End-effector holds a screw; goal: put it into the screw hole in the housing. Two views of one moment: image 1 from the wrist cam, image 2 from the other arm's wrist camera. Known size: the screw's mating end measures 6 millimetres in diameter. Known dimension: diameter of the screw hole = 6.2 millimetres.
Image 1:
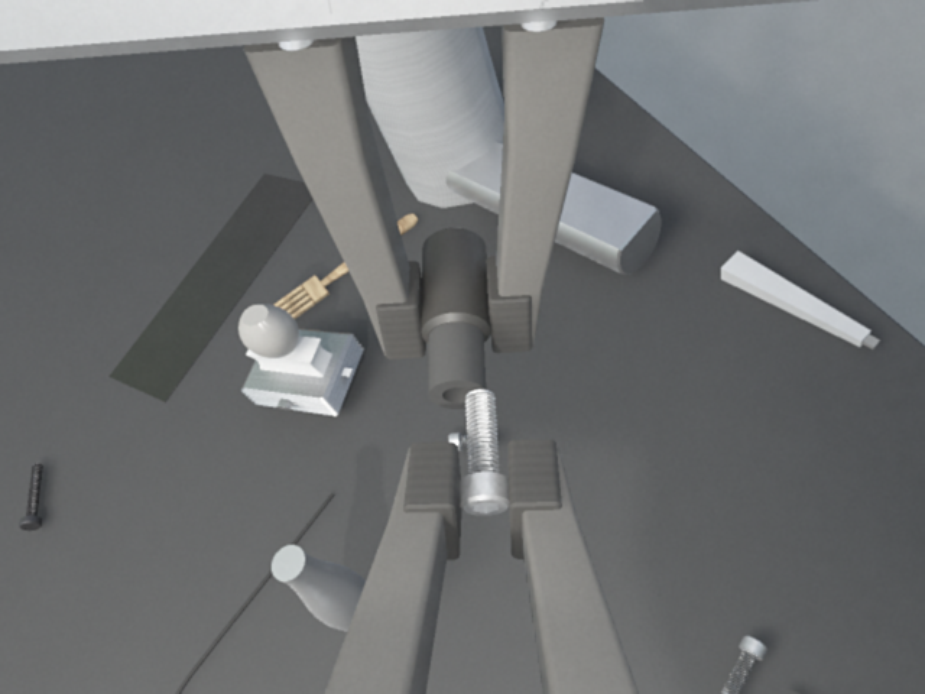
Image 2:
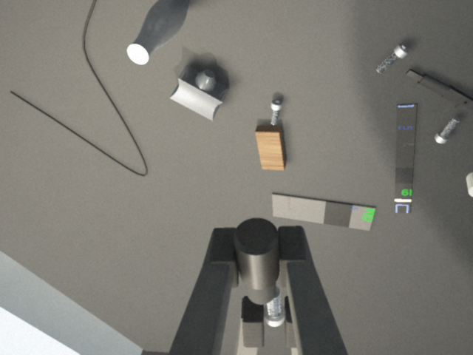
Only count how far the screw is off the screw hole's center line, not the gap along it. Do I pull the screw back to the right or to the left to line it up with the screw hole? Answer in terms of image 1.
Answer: left
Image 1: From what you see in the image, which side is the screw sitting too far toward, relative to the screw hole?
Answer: The right
